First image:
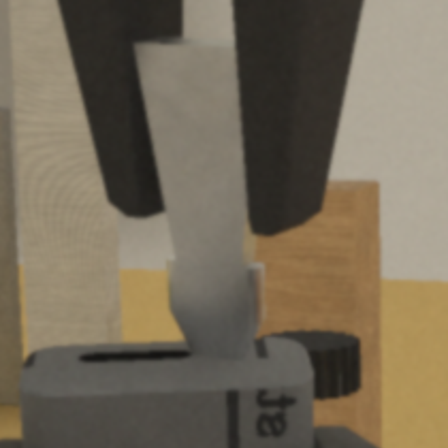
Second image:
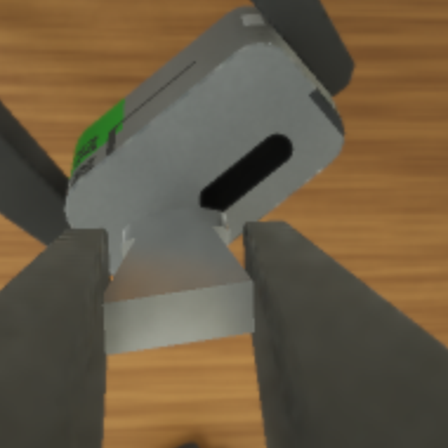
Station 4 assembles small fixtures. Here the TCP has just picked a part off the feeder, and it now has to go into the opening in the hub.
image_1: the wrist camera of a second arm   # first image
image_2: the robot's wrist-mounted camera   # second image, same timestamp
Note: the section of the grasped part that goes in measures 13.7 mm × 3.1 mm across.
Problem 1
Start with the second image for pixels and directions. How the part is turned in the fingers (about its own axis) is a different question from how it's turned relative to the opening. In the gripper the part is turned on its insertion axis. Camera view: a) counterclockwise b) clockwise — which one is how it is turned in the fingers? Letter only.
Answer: a
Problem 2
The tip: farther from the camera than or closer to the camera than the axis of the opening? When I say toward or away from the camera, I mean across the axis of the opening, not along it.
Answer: farther
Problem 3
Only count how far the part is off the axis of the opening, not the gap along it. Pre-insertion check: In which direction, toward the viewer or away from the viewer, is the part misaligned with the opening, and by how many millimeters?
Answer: Away from the viewer, 4.5 mm
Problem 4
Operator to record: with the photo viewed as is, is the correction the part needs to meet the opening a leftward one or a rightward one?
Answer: Rightward
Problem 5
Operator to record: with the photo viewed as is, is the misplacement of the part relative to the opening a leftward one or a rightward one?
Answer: Leftward
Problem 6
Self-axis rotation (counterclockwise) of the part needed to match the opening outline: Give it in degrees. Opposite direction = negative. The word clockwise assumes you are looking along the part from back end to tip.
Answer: 31
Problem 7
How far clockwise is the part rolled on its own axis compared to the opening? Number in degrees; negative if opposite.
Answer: 31
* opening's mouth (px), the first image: (135,355)
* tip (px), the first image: (218,355)
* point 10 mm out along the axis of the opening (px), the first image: (131,282)
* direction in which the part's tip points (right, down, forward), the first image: [0.04, 0.95, 0.30]
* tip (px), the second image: (174,215)
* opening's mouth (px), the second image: (245,174)
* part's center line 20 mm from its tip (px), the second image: (176,261)
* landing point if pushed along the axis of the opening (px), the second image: (174,215)
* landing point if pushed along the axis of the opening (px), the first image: (218,356)
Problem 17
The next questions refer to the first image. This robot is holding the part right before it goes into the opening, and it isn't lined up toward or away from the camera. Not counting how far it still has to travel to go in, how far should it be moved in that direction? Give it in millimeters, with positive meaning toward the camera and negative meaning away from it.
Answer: -1.6 mm
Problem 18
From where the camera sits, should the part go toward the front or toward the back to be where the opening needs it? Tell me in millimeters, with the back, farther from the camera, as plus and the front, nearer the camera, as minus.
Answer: +1.6 mm
